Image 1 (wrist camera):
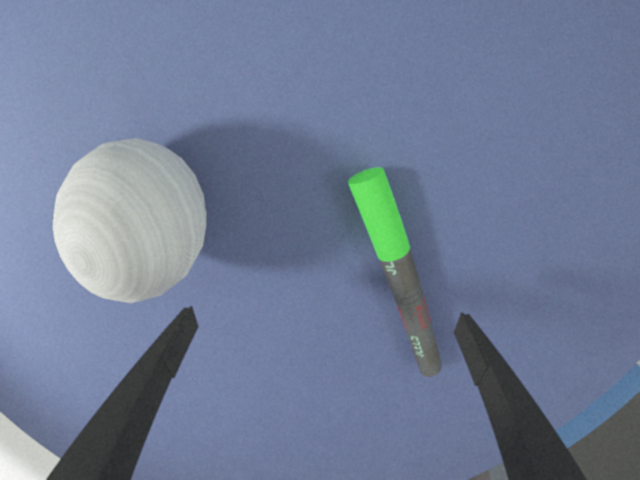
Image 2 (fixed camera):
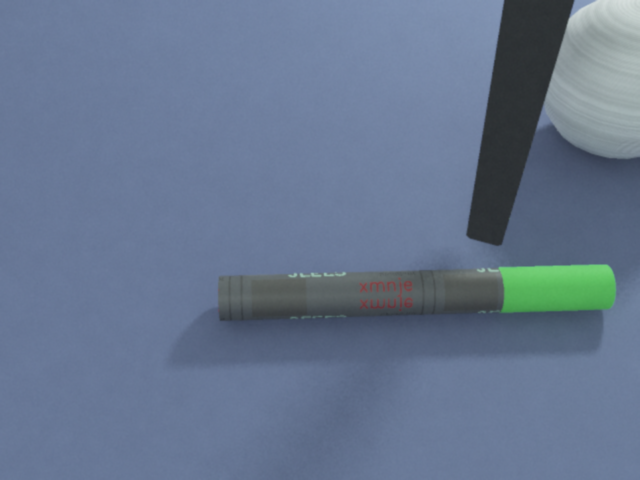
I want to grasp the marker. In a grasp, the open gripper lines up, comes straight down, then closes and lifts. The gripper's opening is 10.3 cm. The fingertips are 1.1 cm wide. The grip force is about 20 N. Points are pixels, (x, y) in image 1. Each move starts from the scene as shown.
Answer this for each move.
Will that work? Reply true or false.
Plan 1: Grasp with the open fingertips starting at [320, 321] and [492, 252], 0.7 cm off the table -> true
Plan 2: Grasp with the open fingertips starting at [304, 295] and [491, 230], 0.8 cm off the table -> true
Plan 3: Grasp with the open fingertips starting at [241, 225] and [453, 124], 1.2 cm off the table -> false
